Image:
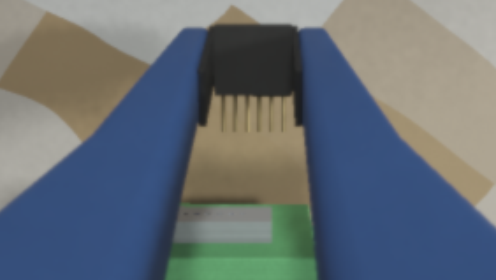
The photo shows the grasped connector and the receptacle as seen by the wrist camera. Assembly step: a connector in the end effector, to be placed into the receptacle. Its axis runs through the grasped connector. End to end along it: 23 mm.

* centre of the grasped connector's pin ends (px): (253, 131)
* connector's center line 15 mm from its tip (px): (253, 61)
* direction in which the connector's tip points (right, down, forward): [0.00, 1.00, 0.06]
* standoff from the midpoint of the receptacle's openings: 18.3 mm
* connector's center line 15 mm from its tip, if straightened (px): (253, 61)
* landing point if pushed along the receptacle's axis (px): (254, 215)
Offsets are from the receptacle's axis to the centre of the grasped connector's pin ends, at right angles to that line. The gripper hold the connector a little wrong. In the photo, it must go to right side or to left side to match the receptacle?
Left side
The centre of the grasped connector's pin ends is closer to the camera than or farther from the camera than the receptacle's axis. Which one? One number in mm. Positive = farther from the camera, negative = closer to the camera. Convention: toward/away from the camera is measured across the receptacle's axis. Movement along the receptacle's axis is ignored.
-1.1
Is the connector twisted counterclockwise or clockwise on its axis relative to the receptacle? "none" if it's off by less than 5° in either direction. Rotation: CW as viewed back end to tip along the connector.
none
